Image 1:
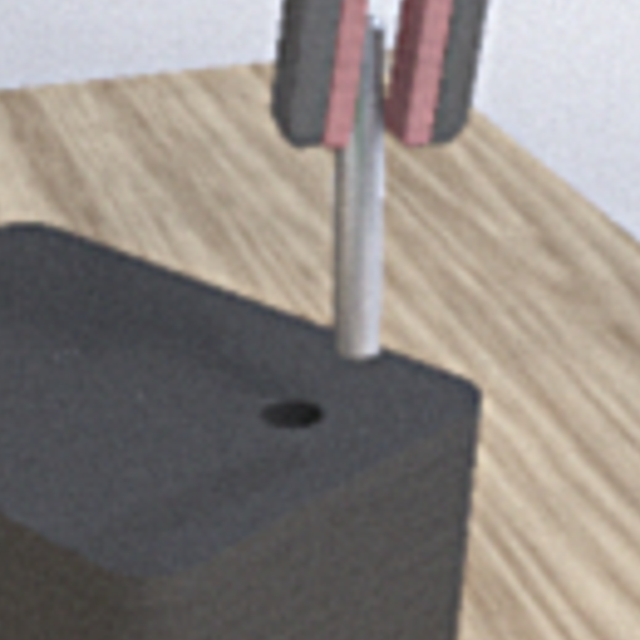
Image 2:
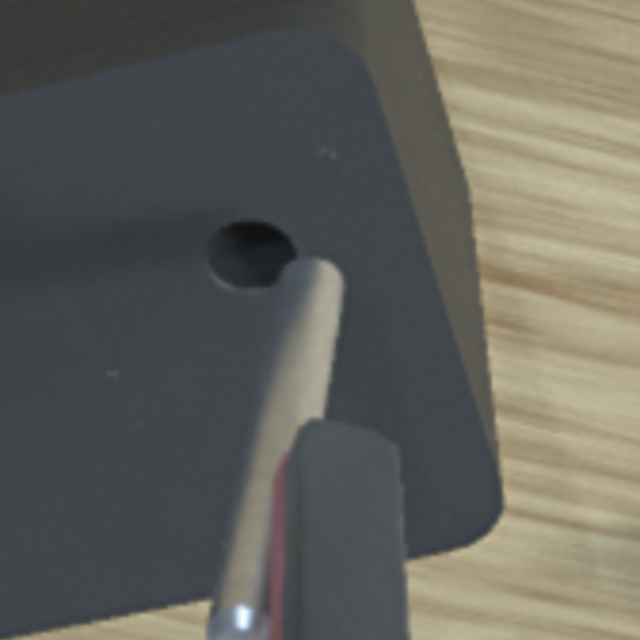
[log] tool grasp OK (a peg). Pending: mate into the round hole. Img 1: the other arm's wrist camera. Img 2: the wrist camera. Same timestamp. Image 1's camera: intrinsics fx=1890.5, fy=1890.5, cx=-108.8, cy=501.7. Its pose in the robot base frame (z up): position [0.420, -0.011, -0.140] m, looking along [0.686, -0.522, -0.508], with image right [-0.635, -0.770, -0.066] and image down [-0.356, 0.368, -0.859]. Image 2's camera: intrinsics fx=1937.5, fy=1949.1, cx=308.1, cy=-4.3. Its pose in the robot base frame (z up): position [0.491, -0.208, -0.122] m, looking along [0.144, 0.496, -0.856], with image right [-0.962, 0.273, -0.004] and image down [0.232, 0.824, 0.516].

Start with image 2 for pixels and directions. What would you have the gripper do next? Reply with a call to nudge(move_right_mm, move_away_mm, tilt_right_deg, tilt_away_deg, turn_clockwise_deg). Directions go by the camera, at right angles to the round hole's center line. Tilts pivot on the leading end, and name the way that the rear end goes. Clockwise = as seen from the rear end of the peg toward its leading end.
nudge(-4.0, 3.8, 6, 1, 0)
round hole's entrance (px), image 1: (290, 413)
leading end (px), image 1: (355, 355)
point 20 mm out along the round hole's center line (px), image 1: (300, 205)
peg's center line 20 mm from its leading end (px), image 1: (358, 129)
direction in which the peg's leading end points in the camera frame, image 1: [0.09, 0.91, 0.41]
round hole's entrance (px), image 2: (250, 257)
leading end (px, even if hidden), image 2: (312, 278)
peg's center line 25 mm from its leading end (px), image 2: (256, 582)
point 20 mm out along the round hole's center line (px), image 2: (240, 480)
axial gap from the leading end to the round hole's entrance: 6.6 mm
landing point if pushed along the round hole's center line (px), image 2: (312, 212)
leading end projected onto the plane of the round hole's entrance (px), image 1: (351, 421)
